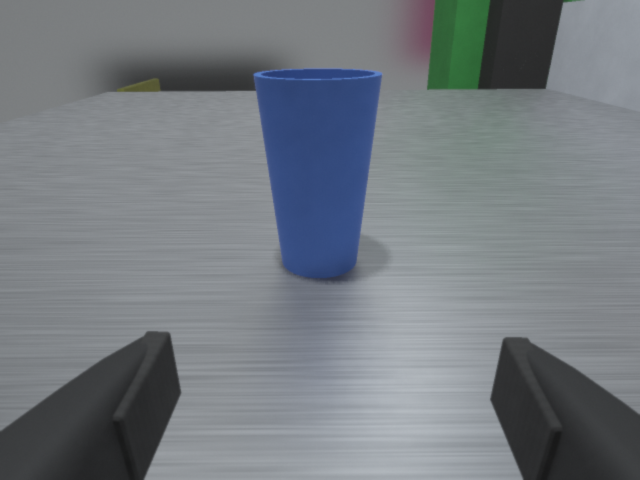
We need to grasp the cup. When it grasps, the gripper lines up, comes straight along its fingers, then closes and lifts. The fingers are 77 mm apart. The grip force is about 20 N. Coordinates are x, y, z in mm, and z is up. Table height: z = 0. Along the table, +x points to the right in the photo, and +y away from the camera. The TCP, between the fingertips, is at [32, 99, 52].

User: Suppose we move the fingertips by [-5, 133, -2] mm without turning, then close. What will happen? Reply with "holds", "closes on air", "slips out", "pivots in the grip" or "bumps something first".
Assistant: slips out

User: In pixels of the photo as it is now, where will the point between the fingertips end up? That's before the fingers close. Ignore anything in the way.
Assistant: [317, 192]

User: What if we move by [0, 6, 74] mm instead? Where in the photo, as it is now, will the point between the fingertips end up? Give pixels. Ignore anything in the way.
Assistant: [335, 26]

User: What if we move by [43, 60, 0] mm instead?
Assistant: [448, 253]
